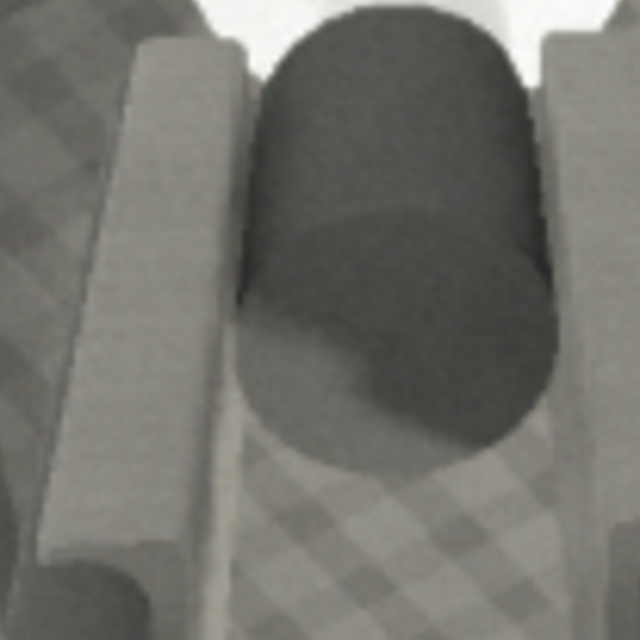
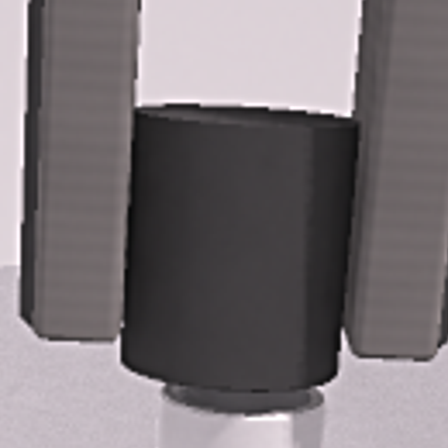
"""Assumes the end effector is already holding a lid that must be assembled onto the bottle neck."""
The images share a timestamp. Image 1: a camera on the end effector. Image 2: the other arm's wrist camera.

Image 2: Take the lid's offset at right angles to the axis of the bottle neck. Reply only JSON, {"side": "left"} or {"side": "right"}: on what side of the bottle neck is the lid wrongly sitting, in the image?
{"side": "left"}
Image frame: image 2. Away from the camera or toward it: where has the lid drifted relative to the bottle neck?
Away from it
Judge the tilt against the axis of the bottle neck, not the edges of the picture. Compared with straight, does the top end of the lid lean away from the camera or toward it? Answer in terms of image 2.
away
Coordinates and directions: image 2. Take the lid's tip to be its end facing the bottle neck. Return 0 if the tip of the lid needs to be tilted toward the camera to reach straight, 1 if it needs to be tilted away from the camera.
1
